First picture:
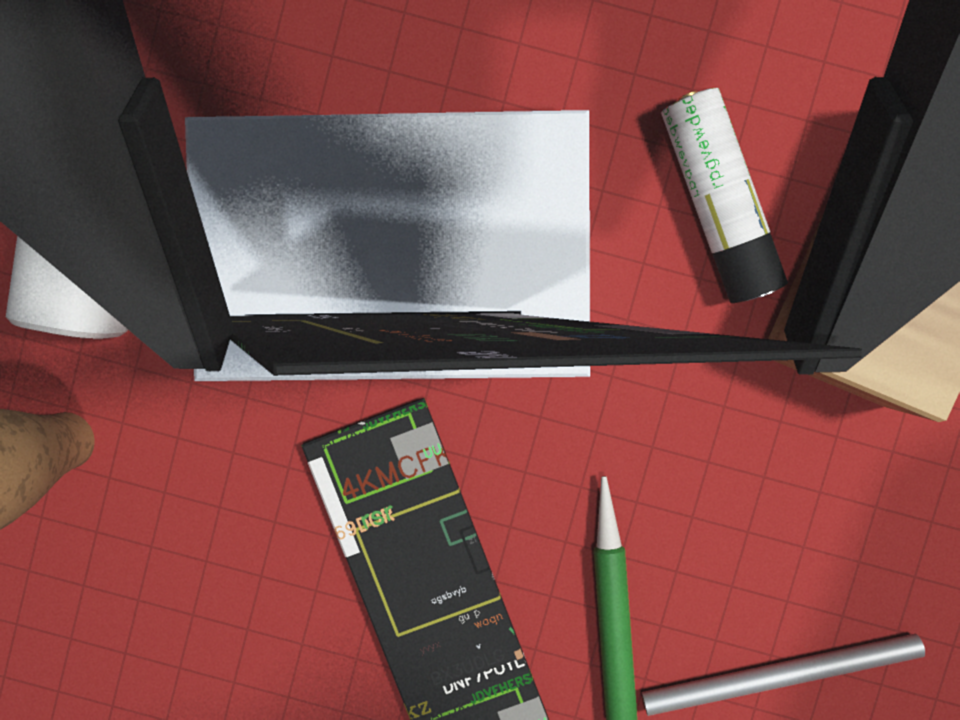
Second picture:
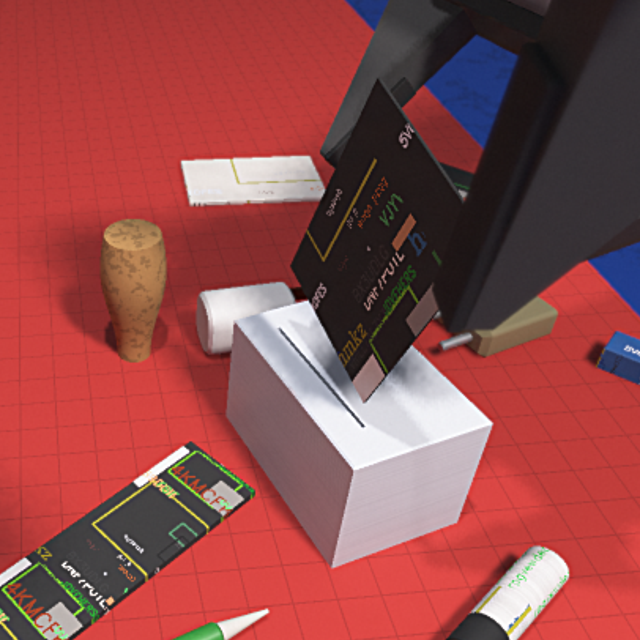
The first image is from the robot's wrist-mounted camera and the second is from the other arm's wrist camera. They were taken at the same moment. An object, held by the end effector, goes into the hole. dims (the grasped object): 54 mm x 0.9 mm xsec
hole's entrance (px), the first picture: x=382, y=315
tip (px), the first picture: x=368, y=317
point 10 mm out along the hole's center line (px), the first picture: x=375, y=316
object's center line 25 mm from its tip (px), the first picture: x=407, y=324
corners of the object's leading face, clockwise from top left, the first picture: x=215, y=315, x=504, y=313, x=504, y=318, x=216, y=320
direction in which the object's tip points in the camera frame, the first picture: [-0.35, -0.09, 0.93]
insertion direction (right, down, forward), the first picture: [0.02, -0.07, 1.00]
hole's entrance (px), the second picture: x=318, y=374
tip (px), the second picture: x=326, y=331
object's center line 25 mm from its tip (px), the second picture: x=350, y=290
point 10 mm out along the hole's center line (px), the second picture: x=322, y=352
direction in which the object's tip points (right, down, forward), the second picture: [-0.08, 0.51, 0.86]
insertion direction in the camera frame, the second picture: [0.03, 0.78, 0.62]
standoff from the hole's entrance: 18.8 mm
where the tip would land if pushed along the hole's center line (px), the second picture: x=318, y=374
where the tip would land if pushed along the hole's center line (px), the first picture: x=382, y=315
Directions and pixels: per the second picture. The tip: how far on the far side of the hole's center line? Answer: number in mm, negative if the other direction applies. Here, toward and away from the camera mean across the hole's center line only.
0.1
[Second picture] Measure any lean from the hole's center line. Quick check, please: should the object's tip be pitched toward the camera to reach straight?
Yes
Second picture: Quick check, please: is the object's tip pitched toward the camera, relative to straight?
No
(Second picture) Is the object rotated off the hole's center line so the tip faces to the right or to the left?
left
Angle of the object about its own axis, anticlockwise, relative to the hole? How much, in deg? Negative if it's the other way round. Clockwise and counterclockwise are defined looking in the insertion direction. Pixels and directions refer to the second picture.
-1
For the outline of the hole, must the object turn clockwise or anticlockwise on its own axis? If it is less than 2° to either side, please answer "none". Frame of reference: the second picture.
none
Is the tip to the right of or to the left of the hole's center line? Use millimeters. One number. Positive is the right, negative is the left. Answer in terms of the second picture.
0.1
